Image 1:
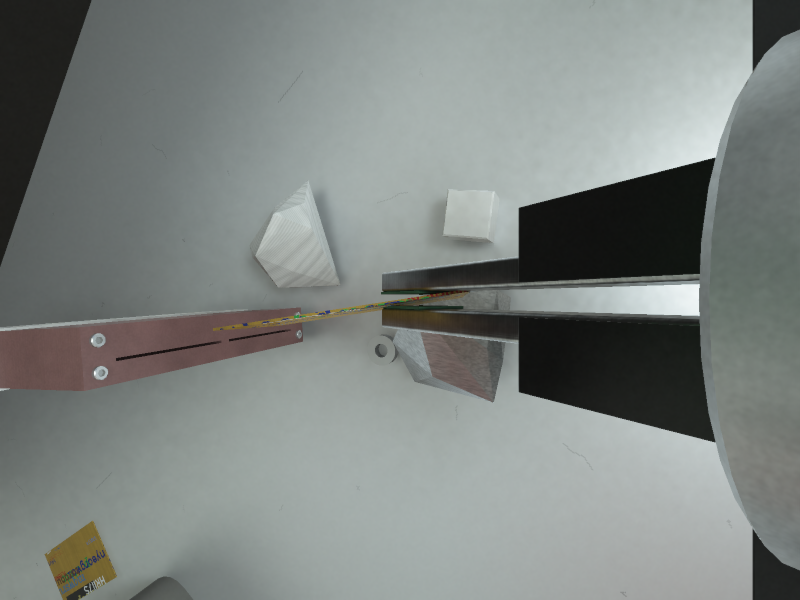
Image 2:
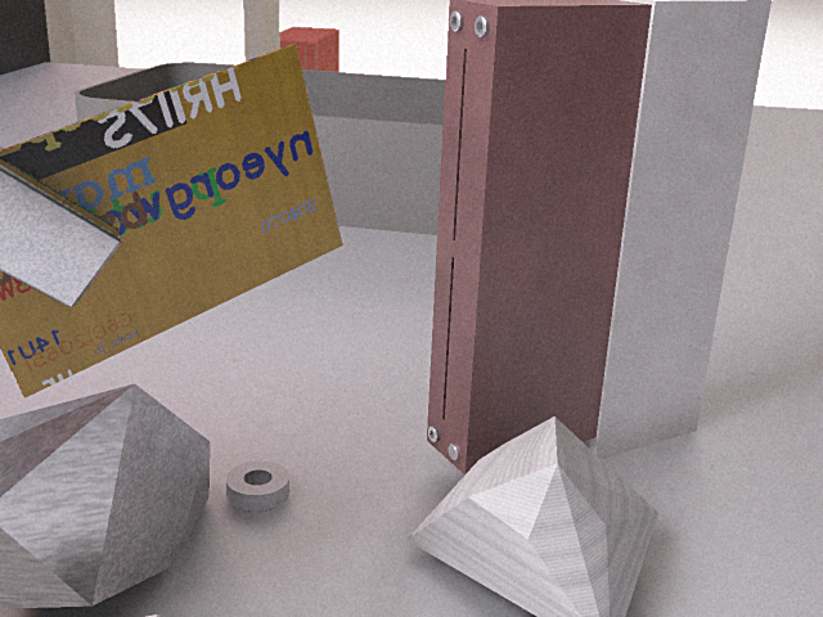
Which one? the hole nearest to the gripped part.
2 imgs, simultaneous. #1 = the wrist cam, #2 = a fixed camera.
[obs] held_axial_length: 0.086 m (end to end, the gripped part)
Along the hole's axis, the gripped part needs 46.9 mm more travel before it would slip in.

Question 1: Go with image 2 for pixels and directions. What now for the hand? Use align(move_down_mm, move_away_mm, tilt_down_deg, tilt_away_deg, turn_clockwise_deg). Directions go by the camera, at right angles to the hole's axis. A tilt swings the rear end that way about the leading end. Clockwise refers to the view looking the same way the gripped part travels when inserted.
align(2.7, 10.1, -16, 1, -2)
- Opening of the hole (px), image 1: (176, 349)
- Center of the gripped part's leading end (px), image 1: (250, 326)
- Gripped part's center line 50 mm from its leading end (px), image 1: (372, 308)
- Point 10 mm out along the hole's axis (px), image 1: (192, 349)
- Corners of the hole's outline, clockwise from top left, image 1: (118, 357), (219, 340), (220, 343), (118, 360)
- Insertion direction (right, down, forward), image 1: [-0.93, 0.06, 0.36]
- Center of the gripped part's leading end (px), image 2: (320, 150)
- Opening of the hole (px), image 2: (459, 148)
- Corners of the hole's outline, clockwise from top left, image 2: (463, 52), (466, 53), (455, 237), (453, 236)
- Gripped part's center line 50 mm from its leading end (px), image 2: (133, 229)
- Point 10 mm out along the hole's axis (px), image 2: (428, 151)
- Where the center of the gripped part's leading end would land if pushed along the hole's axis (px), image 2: (478, 136)
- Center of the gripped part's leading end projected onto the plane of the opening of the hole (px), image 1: (164, 330)
